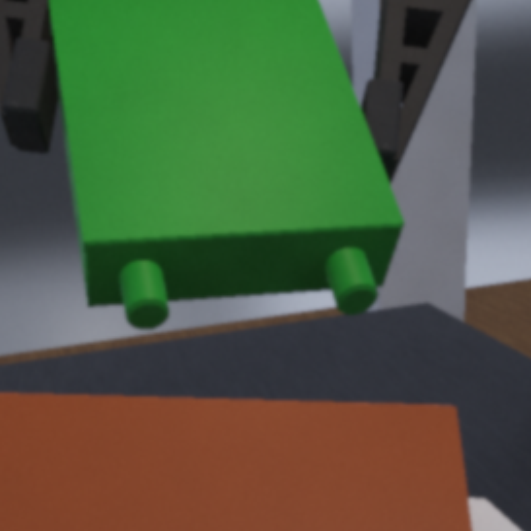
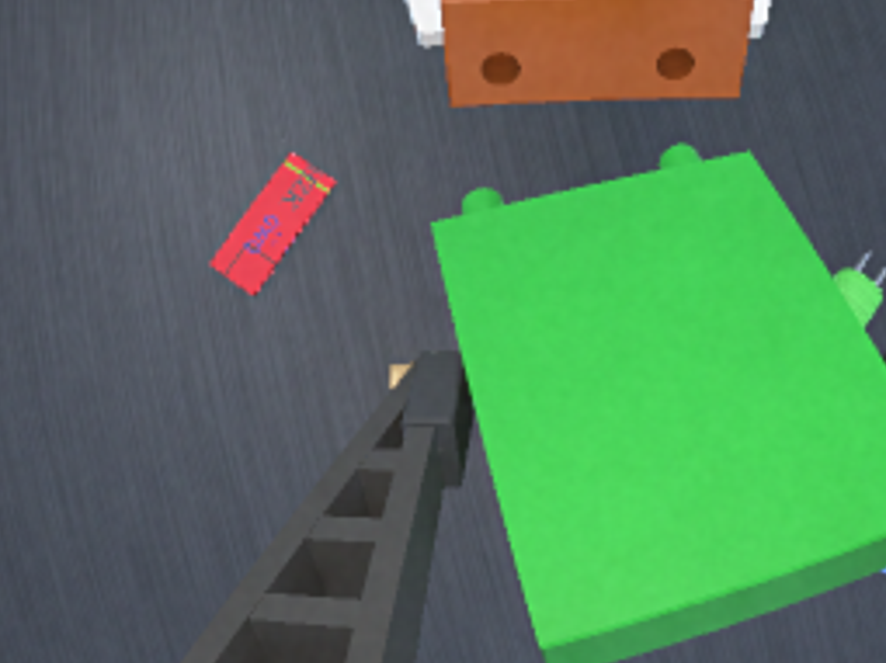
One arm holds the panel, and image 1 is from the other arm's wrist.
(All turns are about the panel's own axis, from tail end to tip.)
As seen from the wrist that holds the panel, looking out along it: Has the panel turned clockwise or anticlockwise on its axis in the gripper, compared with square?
Anticlockwise
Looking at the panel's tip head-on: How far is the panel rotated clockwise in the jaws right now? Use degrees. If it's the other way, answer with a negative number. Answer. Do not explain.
2
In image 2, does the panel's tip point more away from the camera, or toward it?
Away
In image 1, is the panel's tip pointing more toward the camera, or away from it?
Toward
